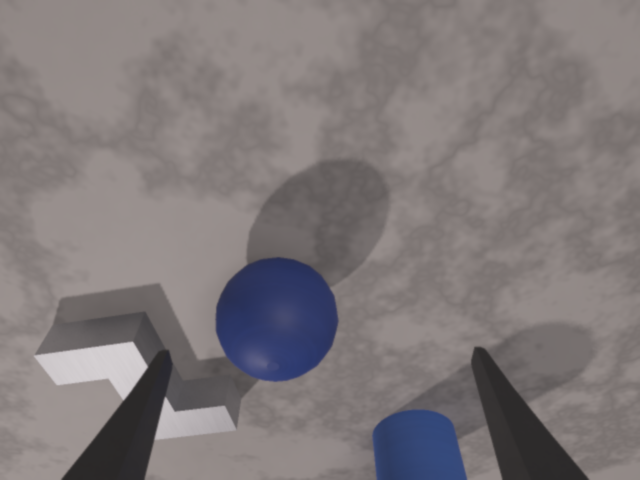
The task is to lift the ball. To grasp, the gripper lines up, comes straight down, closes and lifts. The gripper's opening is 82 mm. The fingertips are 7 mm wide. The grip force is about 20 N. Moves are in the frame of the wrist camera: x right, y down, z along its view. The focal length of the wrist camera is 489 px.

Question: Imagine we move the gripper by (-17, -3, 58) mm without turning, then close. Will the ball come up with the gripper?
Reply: Yes.

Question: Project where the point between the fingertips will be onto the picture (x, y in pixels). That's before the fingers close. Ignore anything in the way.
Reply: (276, 311)

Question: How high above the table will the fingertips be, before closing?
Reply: 29 mm

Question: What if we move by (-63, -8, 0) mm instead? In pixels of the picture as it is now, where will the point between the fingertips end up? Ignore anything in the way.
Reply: (91, 326)

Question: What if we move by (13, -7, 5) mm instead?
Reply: (367, 328)
